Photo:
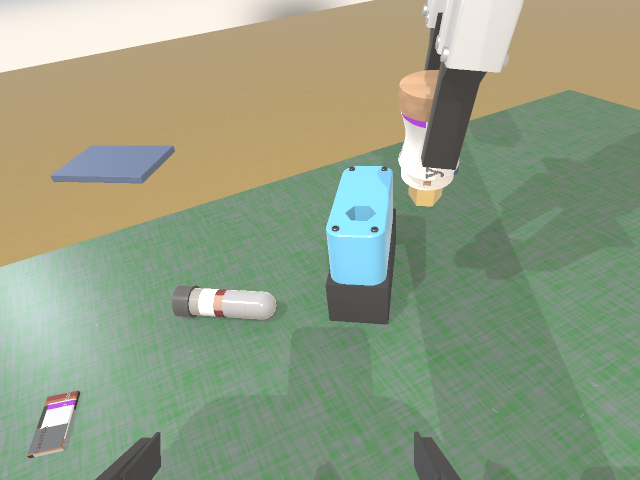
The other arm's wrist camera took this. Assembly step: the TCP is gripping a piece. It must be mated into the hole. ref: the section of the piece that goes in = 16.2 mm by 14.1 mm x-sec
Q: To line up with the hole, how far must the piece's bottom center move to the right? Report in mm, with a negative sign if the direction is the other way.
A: -32.9
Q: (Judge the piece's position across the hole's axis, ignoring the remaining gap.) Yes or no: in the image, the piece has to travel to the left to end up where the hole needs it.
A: Yes
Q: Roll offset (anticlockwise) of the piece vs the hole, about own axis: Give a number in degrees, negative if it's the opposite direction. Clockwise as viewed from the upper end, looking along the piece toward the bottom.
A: -1
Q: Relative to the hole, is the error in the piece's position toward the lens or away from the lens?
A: Toward the lens
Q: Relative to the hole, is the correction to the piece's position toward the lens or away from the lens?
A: Away from the lens
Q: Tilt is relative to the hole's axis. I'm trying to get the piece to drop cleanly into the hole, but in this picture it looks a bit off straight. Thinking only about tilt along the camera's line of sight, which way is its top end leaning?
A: Toward the camera
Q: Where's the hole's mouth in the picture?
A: (360, 213)
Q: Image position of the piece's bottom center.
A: (424, 195)
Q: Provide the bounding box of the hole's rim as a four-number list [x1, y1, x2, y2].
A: [345, 205, 375, 220]
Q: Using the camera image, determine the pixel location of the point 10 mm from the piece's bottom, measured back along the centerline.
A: (426, 182)
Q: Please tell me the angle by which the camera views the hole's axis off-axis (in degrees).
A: 57°
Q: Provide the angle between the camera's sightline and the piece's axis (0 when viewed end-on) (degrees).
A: 40°
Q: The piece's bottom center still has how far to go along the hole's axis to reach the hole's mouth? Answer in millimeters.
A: 13.3 mm
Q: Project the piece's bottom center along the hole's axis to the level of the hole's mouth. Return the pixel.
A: (423, 217)
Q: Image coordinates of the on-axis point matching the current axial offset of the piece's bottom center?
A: (359, 191)
